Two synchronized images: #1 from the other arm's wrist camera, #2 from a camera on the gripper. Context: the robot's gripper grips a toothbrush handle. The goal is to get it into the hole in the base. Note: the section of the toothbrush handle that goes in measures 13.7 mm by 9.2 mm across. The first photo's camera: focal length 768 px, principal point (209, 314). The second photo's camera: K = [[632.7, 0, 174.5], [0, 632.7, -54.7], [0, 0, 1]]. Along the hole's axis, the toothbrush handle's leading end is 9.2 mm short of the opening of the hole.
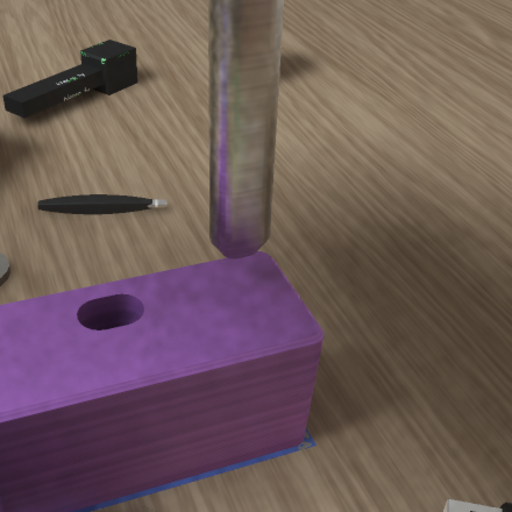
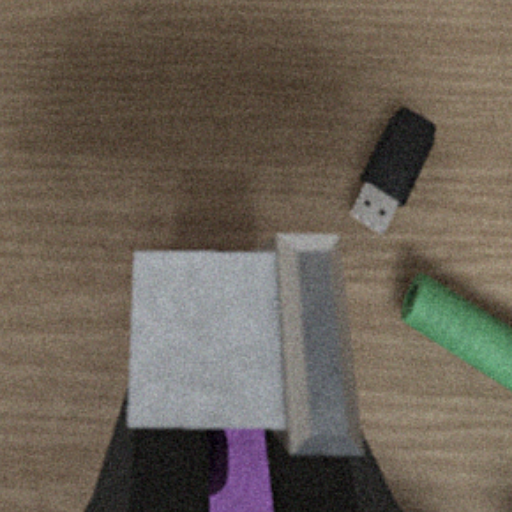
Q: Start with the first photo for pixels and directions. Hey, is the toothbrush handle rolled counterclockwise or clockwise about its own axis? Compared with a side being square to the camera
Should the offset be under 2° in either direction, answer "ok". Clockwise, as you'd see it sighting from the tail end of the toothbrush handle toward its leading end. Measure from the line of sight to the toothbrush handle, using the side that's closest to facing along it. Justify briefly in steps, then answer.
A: Across its leading end, its midline runs from (222, 254) to (256, 246)
Square to the camera, that would run from (221, 249) to (258, 250)
So it's rolled about 23° counterclockwise
So: Counterclockwise

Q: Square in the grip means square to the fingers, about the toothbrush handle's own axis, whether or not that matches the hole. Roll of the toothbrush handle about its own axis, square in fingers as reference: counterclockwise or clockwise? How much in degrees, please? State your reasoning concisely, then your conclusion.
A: Across its leading end, its midline runs from (222, 254) to (256, 246)
Square in the fingers, that would run from (222, 254) to (256, 246)
So it's rolled about 0°
So: 0°

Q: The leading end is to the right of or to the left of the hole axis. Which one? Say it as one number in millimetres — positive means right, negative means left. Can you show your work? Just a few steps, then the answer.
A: Leading end at (239, 250), hole at (110, 311)
Gap along the axis ≈ 9.2 mm
Pushed straight in, it lands at (237, 281)
Its miss has a component of 125.7 px right
Scale that way ≈ 4.41 px/mm
Offset = 125.7 / 4.41 = 28.5 mm
So: 28.5

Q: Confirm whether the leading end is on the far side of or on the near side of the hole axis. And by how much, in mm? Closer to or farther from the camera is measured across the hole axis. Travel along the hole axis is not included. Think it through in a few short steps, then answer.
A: Leading end at (239, 250), hole at (110, 311)
Gap along the axis ≈ 9.2 mm
Pushed straight in, it lands at (237, 281)
Its miss has a component of 32.2 px to the far side
Scale that way ≈ 2.92 px/mm
Offset = 32.2 / 2.92 = 11.0 mm
So: 11.0 mm to the far side

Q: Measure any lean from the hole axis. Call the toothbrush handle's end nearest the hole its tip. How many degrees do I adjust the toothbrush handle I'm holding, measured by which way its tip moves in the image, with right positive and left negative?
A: -3°

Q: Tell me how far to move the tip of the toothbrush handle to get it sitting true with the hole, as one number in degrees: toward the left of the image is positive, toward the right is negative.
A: 3°
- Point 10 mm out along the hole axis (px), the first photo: (108, 276)
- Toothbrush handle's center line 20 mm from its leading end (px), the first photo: (241, 173)
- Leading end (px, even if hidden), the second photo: (204, 312)
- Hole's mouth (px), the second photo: (207, 456)
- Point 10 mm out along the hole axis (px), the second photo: (210, 463)
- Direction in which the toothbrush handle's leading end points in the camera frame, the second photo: [0.00, 0.49, 0.87]
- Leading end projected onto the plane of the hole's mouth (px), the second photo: (202, 313)
